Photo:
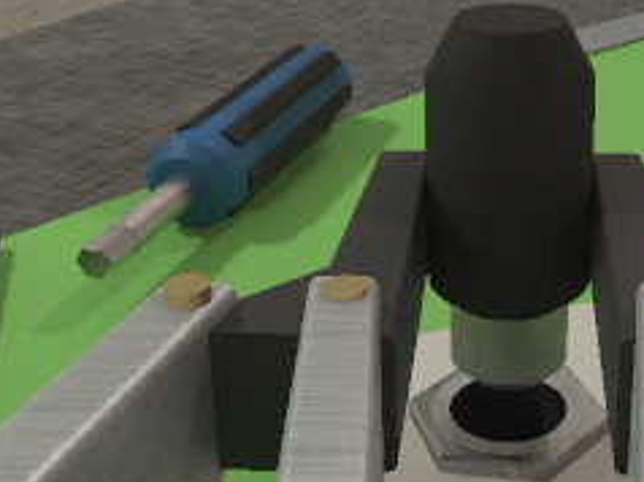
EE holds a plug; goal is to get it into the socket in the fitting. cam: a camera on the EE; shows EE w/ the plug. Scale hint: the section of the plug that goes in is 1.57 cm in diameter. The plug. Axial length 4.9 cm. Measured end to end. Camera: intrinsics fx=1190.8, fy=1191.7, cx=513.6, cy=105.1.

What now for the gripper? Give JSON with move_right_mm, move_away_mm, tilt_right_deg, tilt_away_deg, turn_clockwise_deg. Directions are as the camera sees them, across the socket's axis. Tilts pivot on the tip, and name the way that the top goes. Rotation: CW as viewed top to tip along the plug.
{"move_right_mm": 0.0, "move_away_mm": 0.0, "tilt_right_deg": 0, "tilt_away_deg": 0, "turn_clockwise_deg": 0}
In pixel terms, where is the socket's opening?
(508, 407)
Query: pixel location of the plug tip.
(508, 367)
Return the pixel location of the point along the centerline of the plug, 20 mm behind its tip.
(509, 233)
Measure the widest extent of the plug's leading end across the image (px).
81
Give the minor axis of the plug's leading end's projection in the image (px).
44
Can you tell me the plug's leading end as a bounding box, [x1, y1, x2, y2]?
[468, 346, 549, 390]
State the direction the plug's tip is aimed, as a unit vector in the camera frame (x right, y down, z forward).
[0.00, 0.94, 0.34]
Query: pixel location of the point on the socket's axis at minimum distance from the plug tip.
(508, 367)
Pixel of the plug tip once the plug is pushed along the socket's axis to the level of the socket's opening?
(508, 407)
